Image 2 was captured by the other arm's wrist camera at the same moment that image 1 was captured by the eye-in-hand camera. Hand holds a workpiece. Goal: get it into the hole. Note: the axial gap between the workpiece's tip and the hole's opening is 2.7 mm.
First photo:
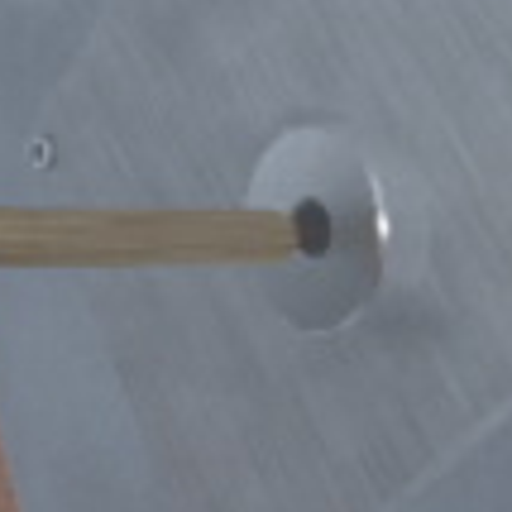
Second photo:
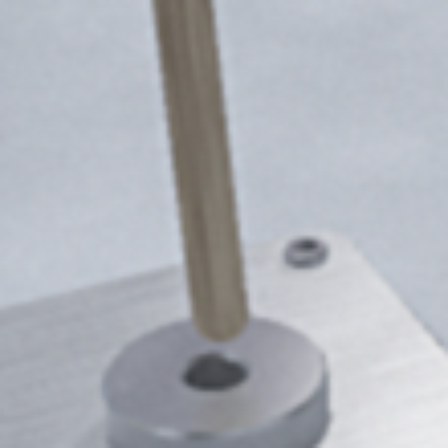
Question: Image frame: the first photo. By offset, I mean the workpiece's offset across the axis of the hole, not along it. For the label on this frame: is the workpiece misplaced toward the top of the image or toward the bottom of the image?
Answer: Bottom
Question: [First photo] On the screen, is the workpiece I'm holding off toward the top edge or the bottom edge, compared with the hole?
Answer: bottom
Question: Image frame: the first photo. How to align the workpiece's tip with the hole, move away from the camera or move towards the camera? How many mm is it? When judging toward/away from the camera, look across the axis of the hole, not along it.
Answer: Away, 1 mm
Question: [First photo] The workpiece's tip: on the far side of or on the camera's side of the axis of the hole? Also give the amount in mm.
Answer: Camera's side, 1 mm
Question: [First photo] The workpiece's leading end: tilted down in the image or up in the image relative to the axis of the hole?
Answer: Down
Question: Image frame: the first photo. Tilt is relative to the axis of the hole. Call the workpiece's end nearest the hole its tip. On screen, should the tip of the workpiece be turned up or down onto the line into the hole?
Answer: up
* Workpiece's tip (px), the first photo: [291, 237]
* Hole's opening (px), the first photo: [308, 229]
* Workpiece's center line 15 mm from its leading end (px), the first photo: [147, 237]
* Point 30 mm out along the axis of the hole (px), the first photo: [14, 244]
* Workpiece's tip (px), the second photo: [223, 338]
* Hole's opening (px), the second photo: [215, 371]
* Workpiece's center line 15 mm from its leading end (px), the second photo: [204, 182]
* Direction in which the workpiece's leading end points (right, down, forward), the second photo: [0.03, 0.89, 0.46]
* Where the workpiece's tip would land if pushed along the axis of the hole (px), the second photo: [225, 365]
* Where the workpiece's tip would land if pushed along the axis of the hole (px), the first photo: [316, 235]
